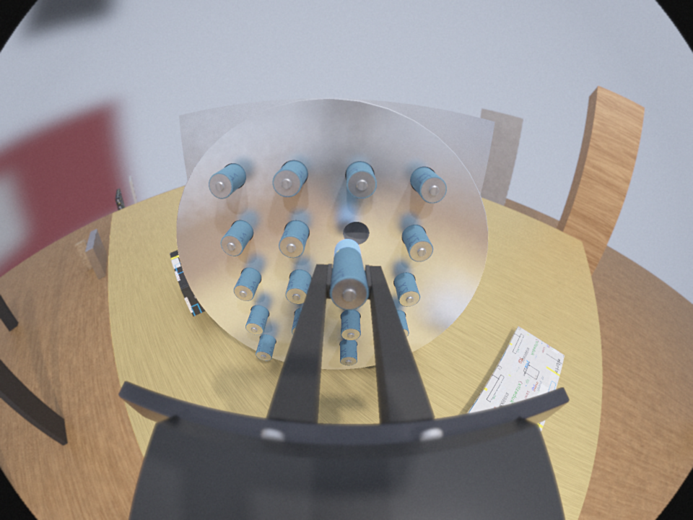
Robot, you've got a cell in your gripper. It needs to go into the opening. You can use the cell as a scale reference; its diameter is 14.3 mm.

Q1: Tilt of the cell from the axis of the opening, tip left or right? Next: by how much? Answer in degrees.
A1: Left, 1°

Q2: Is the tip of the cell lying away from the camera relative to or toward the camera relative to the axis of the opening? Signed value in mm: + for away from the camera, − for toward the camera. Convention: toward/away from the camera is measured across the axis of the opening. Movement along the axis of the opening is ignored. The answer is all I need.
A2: 3.7

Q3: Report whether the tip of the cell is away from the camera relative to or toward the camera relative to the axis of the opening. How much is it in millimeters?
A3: Away, 3.7 mm

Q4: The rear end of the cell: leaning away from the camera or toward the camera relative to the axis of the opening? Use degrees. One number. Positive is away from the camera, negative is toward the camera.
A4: -14
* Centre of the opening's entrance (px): (356, 233)
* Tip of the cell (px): (347, 251)
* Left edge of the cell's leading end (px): (334, 251)
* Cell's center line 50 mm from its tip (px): (349, 294)
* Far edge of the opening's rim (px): (356, 244)
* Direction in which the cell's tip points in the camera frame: [-0.01, -0.35, 0.94]
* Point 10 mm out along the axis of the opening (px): (356, 241)
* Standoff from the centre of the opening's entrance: 13.5 mm
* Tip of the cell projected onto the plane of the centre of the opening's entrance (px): (347, 239)
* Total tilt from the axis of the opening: 14°
